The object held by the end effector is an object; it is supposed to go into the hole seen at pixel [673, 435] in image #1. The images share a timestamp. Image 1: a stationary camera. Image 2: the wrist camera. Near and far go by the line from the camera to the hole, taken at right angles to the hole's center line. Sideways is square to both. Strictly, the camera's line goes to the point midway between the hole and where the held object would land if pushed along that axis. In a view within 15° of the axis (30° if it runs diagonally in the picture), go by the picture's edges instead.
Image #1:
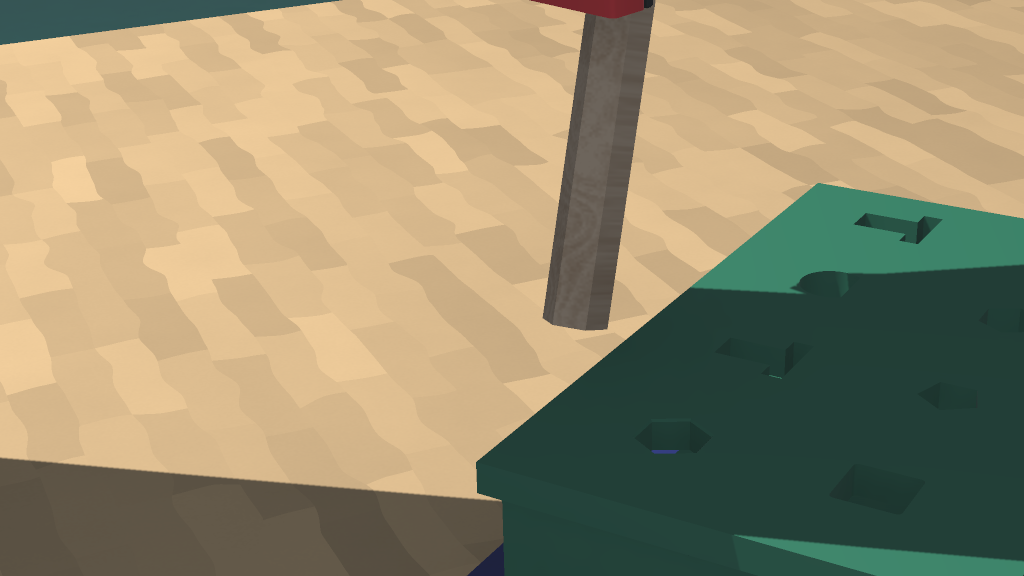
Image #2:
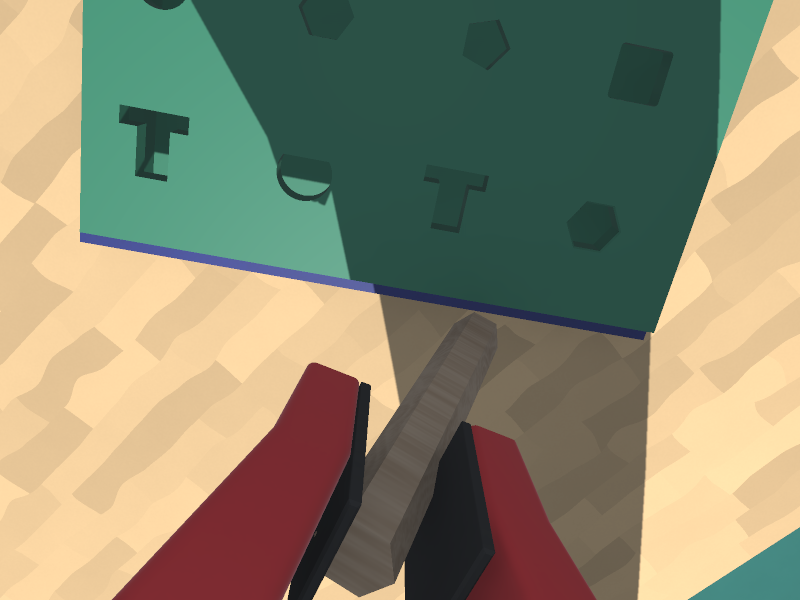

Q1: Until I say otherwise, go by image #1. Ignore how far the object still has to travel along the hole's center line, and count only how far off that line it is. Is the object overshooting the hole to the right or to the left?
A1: left
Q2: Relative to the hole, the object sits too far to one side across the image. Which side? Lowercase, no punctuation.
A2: left
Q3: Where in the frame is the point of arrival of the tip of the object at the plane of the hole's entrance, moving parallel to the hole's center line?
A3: (575, 344)
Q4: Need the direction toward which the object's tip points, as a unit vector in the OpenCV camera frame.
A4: [-0.13, 0.98, 0.15]
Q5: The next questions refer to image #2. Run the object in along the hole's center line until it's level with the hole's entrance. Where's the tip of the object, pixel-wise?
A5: (474, 328)
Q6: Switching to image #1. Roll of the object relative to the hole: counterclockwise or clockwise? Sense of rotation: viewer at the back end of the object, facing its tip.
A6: clockwise
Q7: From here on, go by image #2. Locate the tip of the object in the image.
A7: (475, 335)
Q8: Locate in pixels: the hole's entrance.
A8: (593, 227)
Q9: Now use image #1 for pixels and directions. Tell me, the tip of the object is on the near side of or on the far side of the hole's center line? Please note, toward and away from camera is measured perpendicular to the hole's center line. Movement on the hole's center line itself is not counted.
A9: far side
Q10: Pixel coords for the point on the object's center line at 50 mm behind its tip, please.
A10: (614, 49)
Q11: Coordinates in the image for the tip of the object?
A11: (574, 323)
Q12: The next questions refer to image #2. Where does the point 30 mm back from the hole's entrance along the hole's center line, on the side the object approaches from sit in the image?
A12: (636, 267)
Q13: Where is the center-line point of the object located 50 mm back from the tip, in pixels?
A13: (422, 432)
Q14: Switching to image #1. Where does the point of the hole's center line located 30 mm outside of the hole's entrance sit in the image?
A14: (675, 268)
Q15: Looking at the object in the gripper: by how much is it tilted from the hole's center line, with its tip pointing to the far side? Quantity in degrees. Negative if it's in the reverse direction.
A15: -16
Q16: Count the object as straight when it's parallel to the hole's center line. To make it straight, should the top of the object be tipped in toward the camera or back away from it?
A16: It should be tipped 16 degrees in toward the camera.
